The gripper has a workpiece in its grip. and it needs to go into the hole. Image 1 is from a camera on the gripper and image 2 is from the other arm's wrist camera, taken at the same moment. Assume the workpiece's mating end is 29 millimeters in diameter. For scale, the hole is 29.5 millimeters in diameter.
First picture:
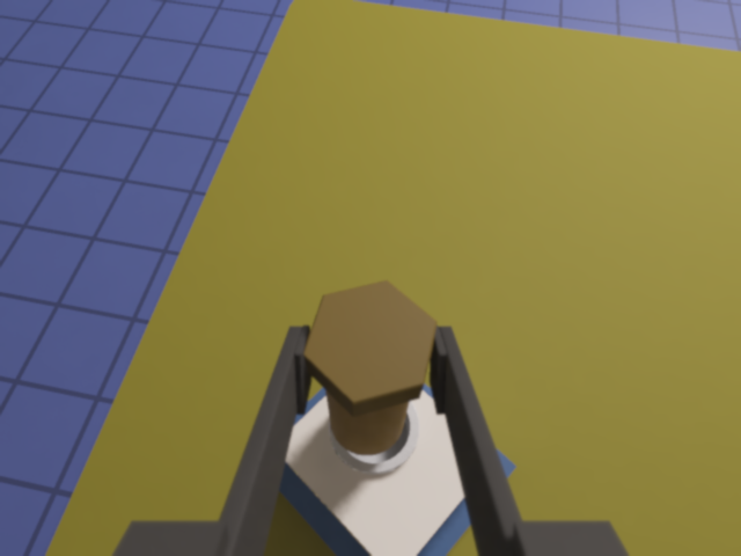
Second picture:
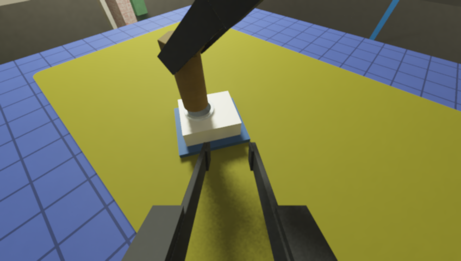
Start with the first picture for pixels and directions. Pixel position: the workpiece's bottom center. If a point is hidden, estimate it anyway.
(366, 419)
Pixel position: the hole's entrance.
(374, 425)
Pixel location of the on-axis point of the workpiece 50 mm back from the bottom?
(369, 372)
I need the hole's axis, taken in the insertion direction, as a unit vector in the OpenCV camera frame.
[-0.01, 0.49, 0.87]
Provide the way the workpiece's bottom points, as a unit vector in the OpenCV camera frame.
[-0.02, 0.52, 0.85]
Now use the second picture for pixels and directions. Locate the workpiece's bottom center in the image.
(196, 104)
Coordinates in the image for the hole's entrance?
(198, 107)
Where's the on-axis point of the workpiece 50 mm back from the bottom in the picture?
(187, 64)
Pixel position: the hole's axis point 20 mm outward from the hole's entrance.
(196, 95)
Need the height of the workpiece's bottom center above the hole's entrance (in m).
0.0077 m
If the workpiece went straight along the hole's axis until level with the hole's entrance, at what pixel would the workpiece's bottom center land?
(197, 109)
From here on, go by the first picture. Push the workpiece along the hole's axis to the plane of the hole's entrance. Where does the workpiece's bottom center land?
(366, 424)
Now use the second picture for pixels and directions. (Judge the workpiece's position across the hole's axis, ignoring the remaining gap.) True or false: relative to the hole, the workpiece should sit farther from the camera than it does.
True
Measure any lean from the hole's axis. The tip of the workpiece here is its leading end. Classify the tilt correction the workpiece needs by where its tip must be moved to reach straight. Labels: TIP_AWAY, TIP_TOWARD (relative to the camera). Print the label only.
TIP_AWAY
